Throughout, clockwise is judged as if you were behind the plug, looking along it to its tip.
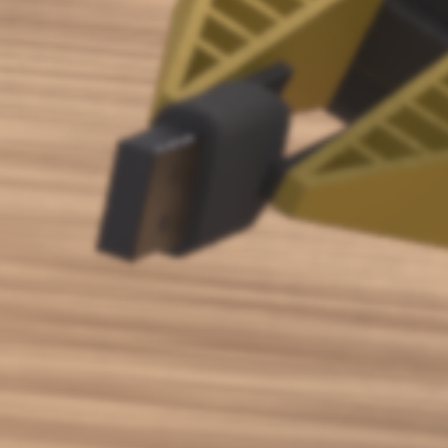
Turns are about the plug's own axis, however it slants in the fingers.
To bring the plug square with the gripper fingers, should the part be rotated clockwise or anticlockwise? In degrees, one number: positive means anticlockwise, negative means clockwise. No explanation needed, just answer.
16
